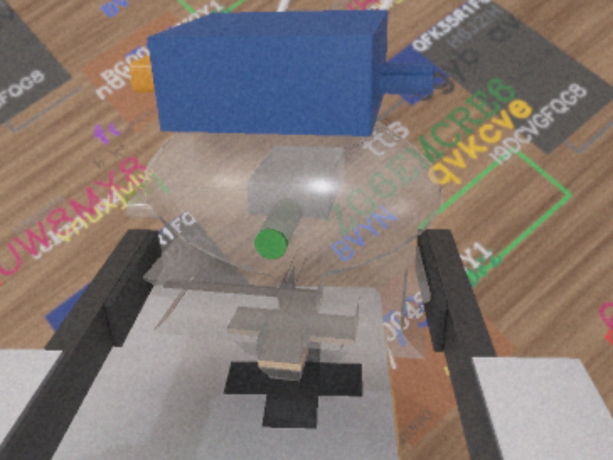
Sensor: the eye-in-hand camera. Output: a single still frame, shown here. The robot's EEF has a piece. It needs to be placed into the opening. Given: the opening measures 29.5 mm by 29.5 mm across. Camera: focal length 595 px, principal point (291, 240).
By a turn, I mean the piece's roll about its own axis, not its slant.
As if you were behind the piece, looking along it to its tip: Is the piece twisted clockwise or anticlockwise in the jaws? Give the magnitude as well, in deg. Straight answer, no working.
8° clockwise
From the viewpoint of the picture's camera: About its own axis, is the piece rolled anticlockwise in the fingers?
no
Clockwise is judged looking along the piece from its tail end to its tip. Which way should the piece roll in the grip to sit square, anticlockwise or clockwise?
anticlockwise
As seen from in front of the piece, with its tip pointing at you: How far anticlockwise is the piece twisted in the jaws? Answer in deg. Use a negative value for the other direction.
8
